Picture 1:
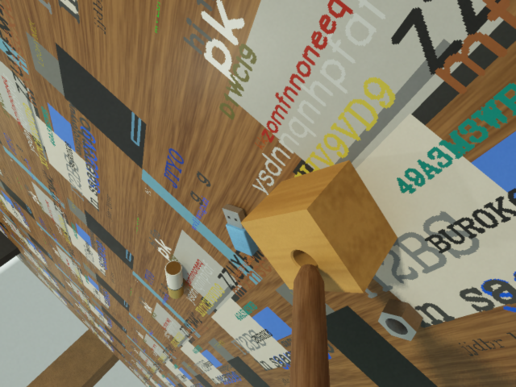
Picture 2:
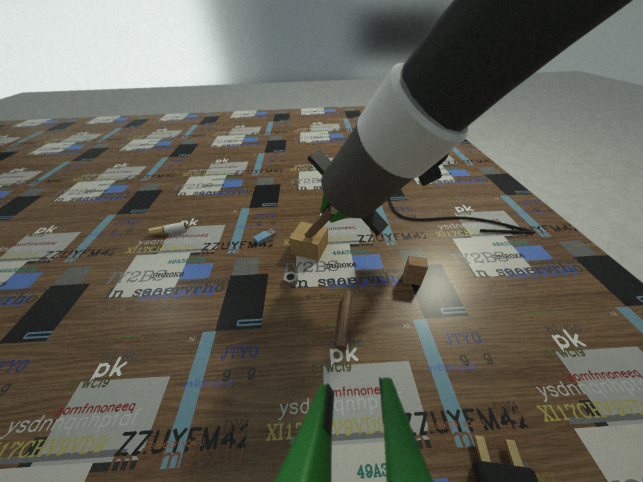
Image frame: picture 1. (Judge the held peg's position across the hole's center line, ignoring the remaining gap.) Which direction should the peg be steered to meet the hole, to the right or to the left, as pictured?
It should be steered to the left.
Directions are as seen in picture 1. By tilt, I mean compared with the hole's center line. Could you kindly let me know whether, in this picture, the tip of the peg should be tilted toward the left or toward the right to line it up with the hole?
The tip should be tilted toward the right.
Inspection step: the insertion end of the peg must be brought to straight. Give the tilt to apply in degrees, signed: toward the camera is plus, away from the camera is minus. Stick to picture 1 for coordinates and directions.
24°
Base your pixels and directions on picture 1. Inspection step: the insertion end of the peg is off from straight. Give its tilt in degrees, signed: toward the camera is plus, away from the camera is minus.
-24°
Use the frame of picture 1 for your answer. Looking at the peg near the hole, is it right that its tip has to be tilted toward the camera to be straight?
Yes
